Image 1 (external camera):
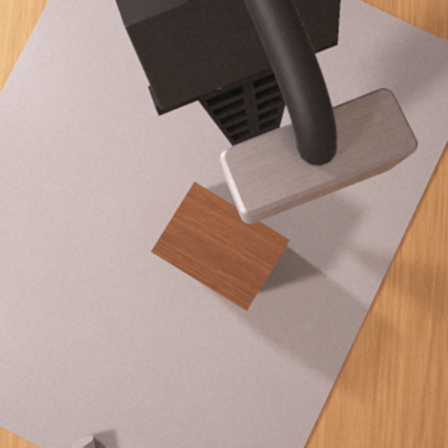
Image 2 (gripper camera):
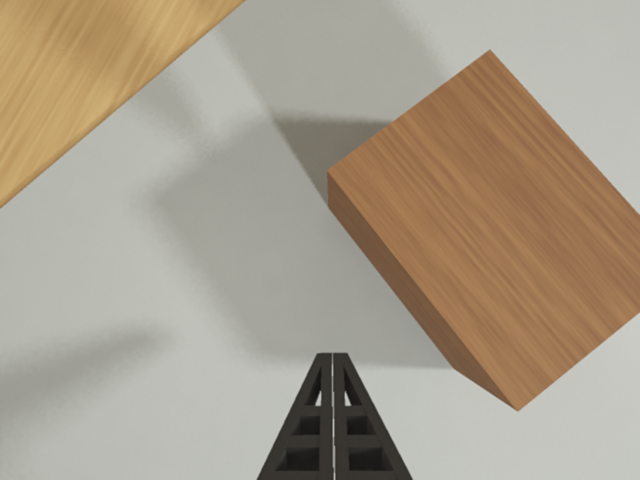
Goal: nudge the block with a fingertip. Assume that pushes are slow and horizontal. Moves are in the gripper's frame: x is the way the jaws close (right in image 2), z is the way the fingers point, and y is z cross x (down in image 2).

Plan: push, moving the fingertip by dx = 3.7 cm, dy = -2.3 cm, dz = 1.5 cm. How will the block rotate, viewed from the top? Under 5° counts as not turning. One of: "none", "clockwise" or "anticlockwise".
none

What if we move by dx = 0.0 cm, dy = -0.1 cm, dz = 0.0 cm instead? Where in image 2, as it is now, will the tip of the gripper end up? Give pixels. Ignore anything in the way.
[332, 359]

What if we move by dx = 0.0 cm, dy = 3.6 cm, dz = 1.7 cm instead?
[333, 402]
